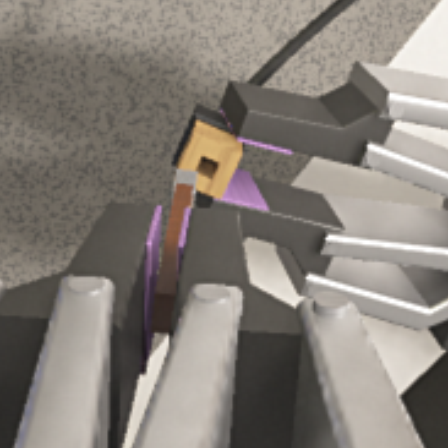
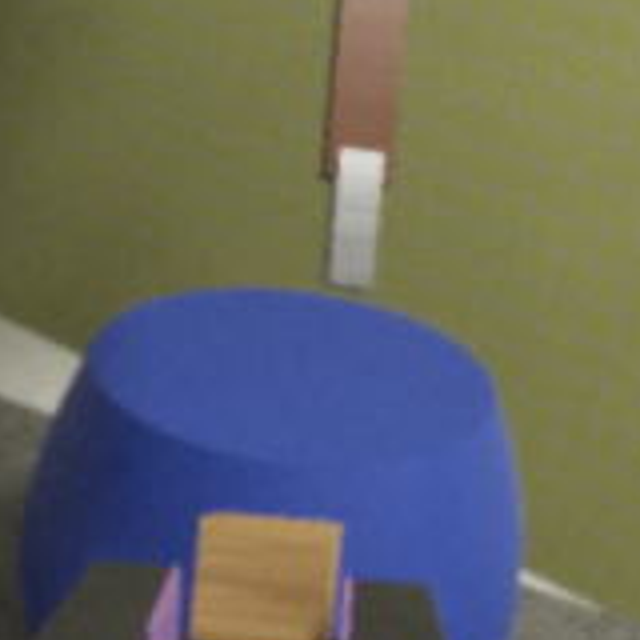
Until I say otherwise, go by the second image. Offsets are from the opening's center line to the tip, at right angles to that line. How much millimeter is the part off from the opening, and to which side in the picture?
5.5 mm to the right

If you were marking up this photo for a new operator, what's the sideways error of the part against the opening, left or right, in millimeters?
Right, 5.5 mm

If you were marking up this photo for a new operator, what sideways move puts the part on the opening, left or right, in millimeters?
Left, 5.5 mm

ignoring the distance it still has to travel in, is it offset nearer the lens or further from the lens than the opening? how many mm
further from the lens, 5.1 mm

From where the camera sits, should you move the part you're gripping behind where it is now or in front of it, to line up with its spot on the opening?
In front

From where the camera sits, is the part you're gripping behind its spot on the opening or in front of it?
Behind
